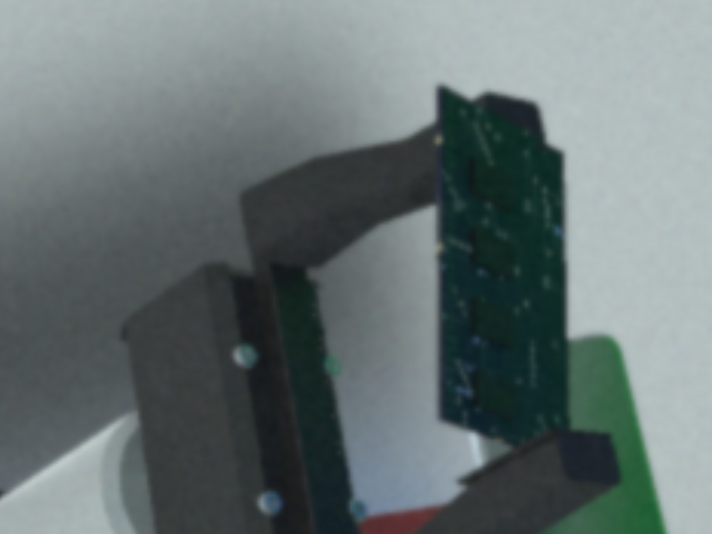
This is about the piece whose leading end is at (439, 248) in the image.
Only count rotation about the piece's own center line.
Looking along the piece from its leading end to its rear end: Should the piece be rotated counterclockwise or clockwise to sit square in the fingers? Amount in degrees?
12° counterclockwise
